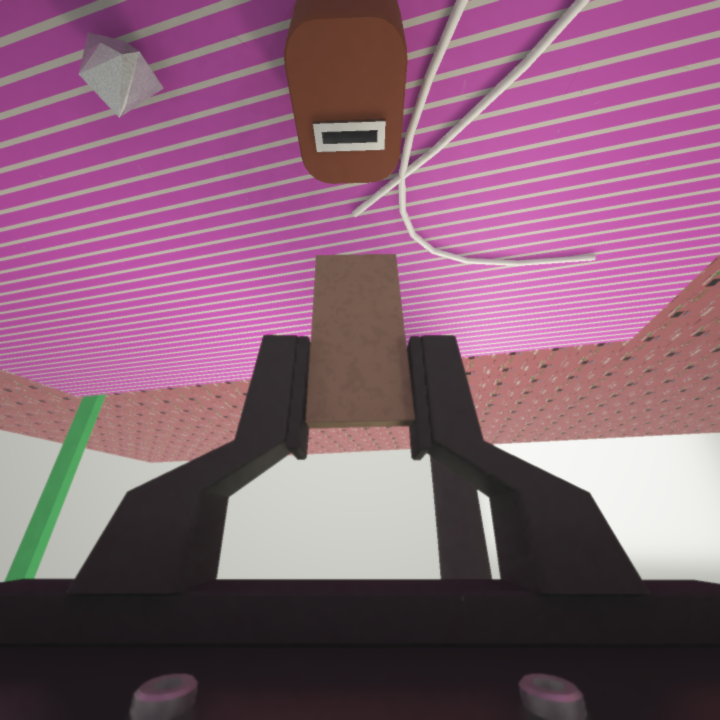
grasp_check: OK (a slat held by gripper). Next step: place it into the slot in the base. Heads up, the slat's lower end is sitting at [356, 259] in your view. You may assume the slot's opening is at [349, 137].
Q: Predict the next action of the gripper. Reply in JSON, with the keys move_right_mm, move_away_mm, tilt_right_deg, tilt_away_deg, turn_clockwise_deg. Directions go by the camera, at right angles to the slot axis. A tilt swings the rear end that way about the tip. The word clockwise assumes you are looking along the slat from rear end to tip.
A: {"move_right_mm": -2.1, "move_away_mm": 5.4, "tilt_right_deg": -1, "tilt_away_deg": 2, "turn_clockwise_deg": -2}
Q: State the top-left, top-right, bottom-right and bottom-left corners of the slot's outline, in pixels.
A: [321, 131], [377, 129], [377, 142], [322, 144]
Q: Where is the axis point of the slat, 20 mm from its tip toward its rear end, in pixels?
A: [357, 322]
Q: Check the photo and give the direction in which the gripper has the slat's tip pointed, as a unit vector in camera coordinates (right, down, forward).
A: [-0.02, -0.87, 0.49]
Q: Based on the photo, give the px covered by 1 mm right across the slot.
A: 2.7
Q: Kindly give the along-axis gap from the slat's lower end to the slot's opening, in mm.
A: 67.2
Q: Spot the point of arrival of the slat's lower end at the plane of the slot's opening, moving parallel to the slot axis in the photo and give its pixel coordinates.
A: [355, 120]
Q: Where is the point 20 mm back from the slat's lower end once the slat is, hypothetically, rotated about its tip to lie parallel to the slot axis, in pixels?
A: [356, 324]
